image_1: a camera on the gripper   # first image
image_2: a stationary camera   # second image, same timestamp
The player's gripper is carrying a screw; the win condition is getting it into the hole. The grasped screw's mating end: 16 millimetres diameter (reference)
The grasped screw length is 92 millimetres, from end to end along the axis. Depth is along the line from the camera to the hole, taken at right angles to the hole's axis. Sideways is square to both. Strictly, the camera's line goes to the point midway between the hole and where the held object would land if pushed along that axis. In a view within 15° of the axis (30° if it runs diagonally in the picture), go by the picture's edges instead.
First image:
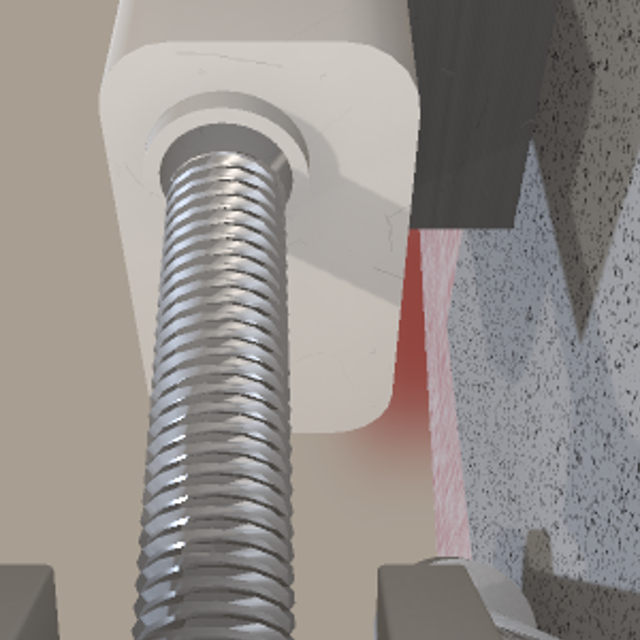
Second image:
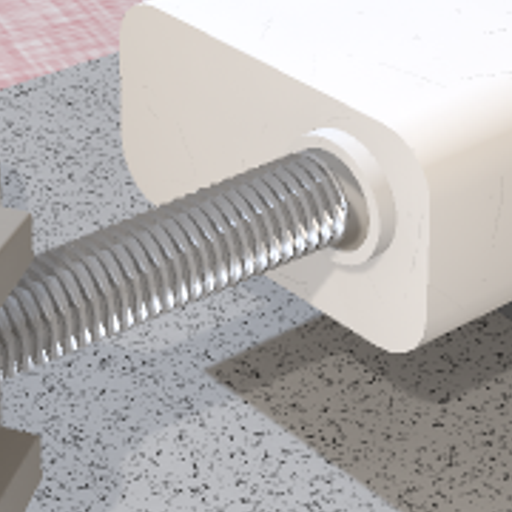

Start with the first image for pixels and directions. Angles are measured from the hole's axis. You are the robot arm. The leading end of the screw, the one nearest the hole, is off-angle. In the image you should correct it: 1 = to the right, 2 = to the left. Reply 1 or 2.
1
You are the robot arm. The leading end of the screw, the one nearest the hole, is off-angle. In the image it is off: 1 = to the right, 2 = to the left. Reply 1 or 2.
2
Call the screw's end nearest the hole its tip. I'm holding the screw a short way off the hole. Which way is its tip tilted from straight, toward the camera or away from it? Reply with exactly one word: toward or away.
toward
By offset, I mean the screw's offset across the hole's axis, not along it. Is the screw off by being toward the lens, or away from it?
Away from the lens, 2 mm.
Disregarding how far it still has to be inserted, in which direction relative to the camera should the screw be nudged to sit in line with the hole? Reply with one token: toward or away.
toward
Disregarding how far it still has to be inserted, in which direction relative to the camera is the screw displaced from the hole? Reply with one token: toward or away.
away
